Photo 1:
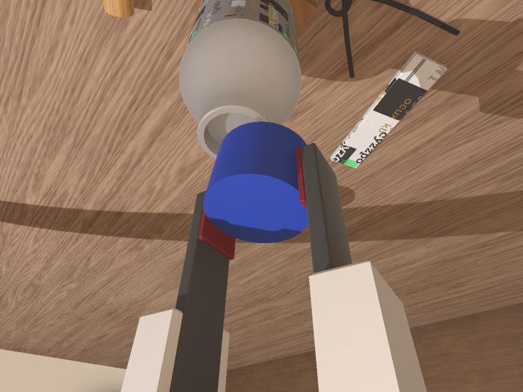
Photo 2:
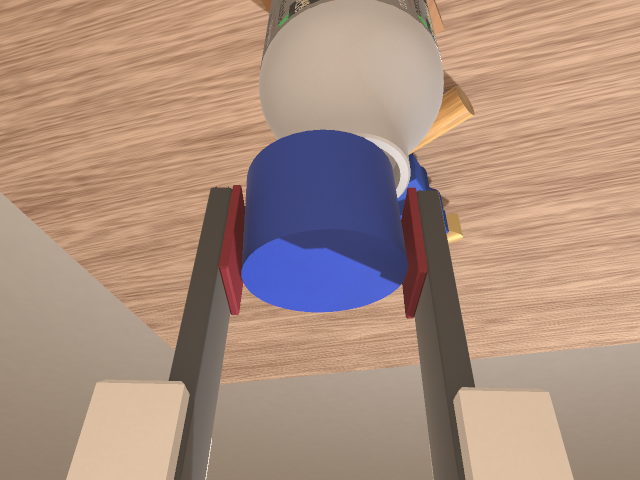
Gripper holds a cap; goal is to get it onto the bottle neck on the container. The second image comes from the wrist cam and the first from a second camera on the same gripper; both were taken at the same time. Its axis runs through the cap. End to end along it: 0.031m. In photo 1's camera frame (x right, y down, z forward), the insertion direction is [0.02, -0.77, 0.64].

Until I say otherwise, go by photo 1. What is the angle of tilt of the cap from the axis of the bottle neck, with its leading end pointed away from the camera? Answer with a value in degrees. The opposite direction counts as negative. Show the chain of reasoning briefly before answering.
Leading end at (264, 160)
30 mm back along its center line: (256, 211)
If it were straight, that would be at (263, 213)
The difference has a component of 1.7 px towards the camera
At about 1.52 px/mm, that's 1.7 / 1.52 = 1.1 mm
Its back end leans asin(1.1 / 30) = 2° that way, so its leading end points away from the camera
So: 2
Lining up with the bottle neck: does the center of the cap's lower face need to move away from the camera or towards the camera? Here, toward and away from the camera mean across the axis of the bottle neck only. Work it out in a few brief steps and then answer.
Photo 1: leading end at (264, 160), bottle neck at (235, 138)
Photo 2: leading end at (320, 182), bottle neck at (353, 178)
Let g be the gap along the axis, d the offset away from photo 1's camera, and s the offset to the right in photo 1
s ≈ 14.2 mm
In photo 1 it looks 7.9 mm out along the axis: 0.65 g + 0.76 d - 0.06 s = 7.9
In photo 2 it looks 0.5 mm out along the axis: 0.7 g - 0.53 d - 0.47 s = 0.5
Solving: g = 11.5 mm, d = 1.7 mm
So: Towards
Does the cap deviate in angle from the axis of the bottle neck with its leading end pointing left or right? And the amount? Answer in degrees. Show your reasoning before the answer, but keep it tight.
Leading end at (264, 160)
30 mm back along its center line: (256, 211)
If it were straight, that would be at (263, 213)
The difference has a component of 7.6 px left
At about 2.55 px/mm, that's 7.6 / 2.55 = 3.0 mm
Its back end leans asin(3.0 / 30) = 6° that way, so its leading end points right
So: Right, 6°
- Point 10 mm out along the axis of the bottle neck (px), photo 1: (233, 153)
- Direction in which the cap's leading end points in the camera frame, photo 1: [0.12, -0.74, 0.67]
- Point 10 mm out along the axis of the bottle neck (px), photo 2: (354, 202)
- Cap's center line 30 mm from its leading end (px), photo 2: (324, 273)
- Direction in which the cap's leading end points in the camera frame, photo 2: [-0.03, -0.82, 0.57]
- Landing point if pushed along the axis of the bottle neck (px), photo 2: (320, 155)
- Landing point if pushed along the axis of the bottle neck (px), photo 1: (264, 143)
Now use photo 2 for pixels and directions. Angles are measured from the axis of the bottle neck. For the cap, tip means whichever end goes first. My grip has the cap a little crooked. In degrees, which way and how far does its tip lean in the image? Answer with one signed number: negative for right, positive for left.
3°
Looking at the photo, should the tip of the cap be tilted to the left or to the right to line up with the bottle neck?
To the right.
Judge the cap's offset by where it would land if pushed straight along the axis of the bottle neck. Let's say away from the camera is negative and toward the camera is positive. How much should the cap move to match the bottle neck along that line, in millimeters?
-10.2 mm
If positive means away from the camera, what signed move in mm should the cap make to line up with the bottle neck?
+10.2 mm
